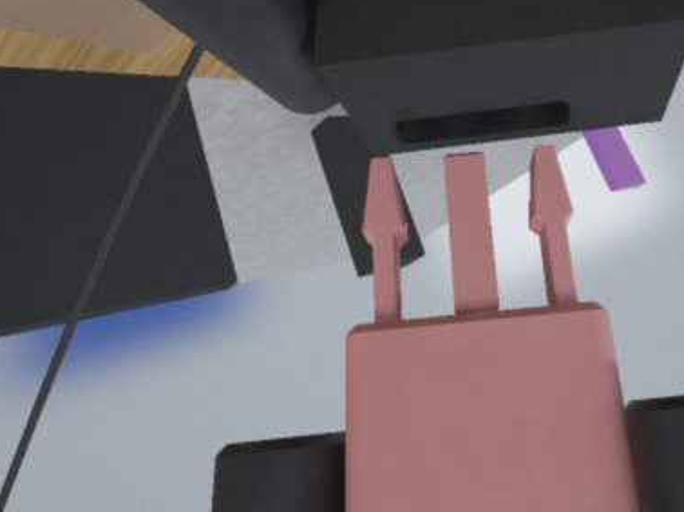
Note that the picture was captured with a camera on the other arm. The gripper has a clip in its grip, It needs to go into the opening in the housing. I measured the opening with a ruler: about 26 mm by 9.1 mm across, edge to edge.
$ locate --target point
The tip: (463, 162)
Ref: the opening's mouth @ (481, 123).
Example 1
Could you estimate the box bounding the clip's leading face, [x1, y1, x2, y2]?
[370, 144, 554, 179]
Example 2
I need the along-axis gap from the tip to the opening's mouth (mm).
9 mm
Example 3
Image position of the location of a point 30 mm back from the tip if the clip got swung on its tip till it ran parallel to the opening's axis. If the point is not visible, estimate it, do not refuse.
(486, 433)
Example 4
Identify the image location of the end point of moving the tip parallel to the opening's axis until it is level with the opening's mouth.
(457, 95)
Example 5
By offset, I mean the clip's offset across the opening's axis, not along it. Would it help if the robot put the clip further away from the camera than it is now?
Yes
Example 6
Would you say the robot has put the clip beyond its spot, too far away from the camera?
No
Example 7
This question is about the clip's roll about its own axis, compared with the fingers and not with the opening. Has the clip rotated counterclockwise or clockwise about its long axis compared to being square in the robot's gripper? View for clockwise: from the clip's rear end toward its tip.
clockwise
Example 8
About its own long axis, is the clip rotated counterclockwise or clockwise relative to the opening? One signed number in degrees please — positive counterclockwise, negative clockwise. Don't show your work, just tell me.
-7
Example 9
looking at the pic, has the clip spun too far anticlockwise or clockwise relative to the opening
clockwise
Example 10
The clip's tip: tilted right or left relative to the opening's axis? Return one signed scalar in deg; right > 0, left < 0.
0
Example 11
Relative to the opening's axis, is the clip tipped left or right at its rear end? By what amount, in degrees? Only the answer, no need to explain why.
0 degrees
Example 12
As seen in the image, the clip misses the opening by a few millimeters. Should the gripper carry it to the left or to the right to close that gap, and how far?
To the right, 3 mm
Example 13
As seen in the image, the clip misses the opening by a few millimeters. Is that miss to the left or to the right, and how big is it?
To the left, 3 mm
